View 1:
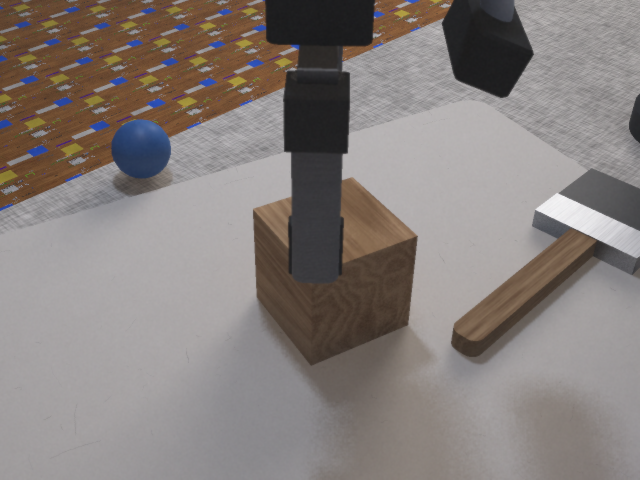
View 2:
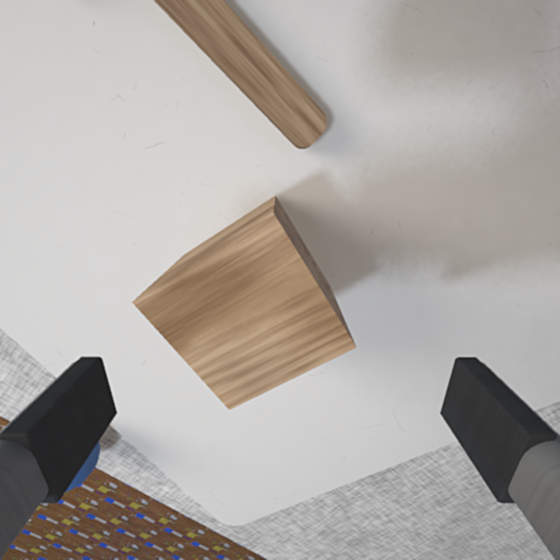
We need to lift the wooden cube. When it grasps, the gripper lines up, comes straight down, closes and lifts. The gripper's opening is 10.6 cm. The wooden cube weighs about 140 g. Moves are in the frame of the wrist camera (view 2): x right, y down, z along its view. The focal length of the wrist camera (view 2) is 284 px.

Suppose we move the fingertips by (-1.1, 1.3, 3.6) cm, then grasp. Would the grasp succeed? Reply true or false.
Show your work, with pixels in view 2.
Open fingertips: (135, 383) and (374, 384)
Their height above the table: 5.7 cm
Way in: clear.
The fingers overlap it by 0.5 cm from their tips.
They meet a corner or a slope.
That's too steep for friction to hold.
Answer: false
